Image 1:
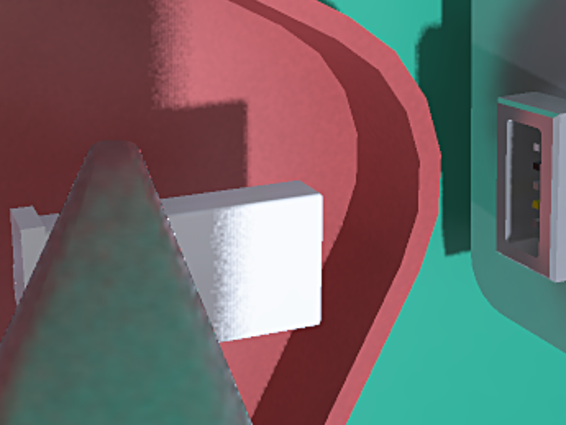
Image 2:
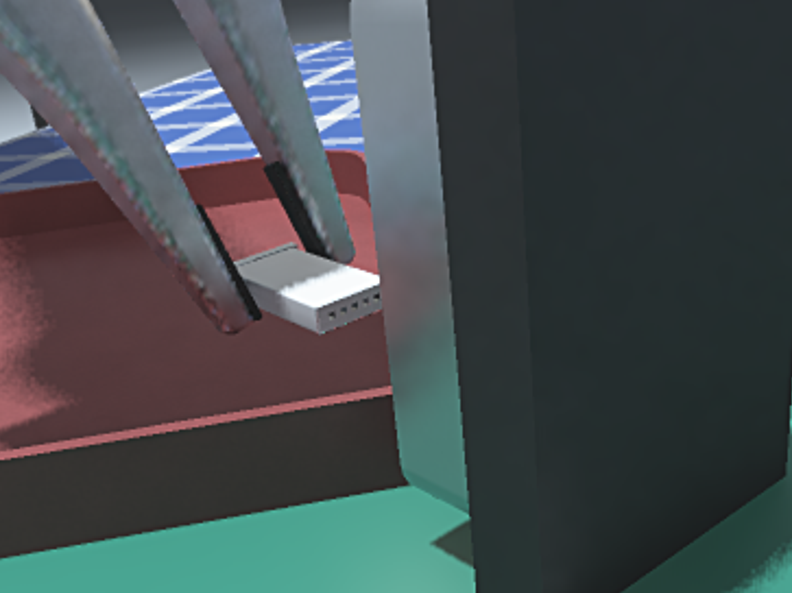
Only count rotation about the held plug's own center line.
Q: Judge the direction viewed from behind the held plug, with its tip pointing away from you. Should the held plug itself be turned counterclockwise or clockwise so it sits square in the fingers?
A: clockwise

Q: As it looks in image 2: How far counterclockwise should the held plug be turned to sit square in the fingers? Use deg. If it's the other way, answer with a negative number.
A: 11

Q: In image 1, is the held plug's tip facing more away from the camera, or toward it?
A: away
